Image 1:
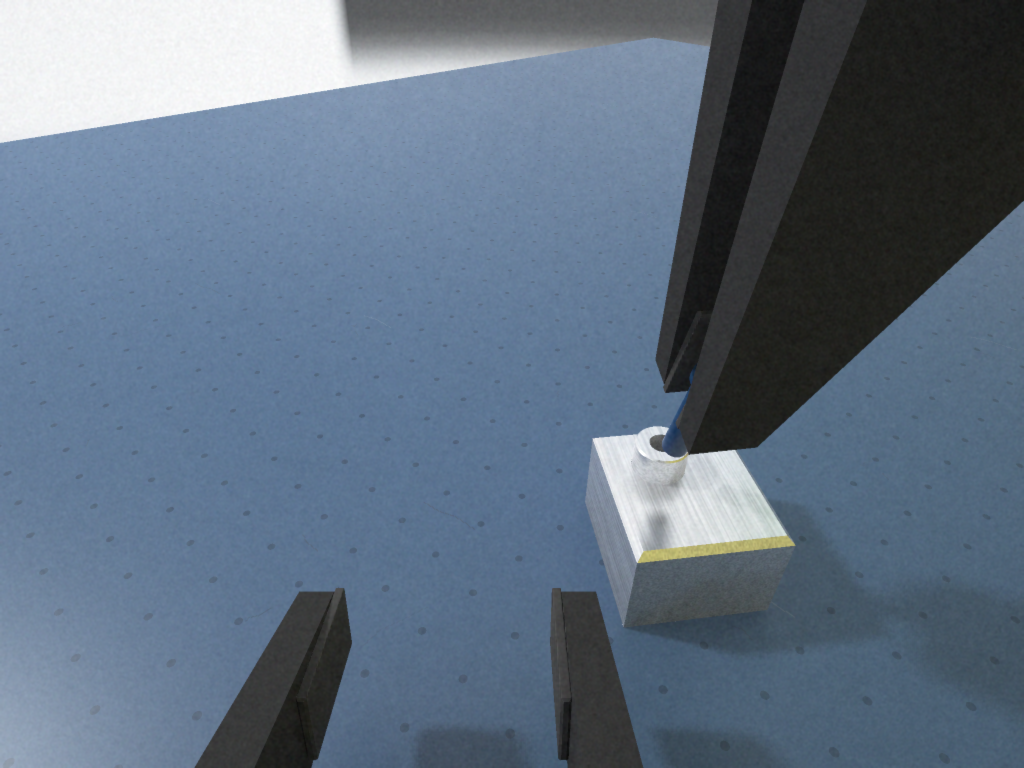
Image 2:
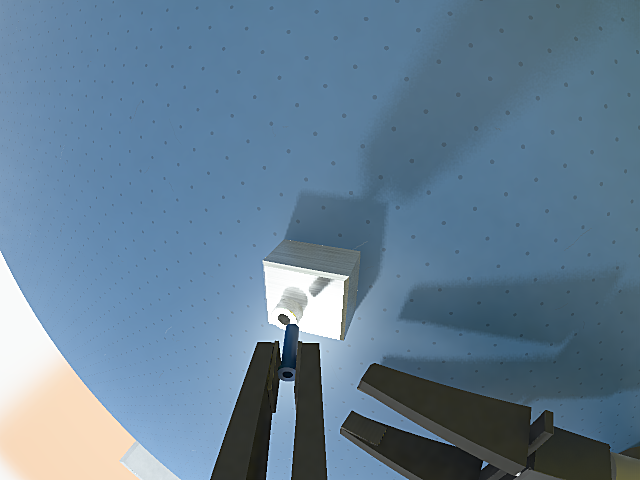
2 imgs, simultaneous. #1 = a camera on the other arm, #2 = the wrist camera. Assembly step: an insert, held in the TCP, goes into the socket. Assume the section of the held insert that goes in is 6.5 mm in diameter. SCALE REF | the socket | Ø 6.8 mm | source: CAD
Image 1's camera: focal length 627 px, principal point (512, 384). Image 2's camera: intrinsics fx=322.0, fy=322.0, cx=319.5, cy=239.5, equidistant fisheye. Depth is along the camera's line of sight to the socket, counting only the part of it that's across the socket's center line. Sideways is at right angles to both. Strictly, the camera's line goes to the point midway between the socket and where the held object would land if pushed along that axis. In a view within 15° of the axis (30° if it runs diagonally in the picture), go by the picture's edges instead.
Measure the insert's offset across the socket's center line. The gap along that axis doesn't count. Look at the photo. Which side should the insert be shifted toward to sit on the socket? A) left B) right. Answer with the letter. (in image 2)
A
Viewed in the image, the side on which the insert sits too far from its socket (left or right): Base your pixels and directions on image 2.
Right
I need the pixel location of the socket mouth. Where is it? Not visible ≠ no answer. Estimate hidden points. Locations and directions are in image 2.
(283, 319)
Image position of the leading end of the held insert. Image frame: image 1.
(674, 446)
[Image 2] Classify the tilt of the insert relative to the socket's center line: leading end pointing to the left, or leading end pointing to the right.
left
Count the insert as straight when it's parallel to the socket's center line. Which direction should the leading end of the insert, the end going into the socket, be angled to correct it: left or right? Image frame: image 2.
right
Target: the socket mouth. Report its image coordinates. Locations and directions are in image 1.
(662, 443)
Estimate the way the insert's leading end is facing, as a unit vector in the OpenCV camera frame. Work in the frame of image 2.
[0.00, -0.41, 0.91]
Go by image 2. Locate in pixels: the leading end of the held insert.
(292, 328)
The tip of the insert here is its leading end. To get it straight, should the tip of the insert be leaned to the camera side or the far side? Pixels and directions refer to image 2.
Lean it 9° to the camera side.
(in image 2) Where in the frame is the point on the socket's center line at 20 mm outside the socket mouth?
(266, 345)
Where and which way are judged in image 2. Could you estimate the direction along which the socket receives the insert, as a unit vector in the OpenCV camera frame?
[0.30, -0.39, 0.87]
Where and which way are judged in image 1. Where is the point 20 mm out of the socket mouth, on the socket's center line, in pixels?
(675, 381)
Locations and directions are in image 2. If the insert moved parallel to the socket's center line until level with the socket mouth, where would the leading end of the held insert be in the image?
(296, 322)
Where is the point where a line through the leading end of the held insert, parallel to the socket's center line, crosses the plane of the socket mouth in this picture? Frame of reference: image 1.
(671, 460)
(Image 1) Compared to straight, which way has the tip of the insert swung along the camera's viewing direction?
Away from the camera
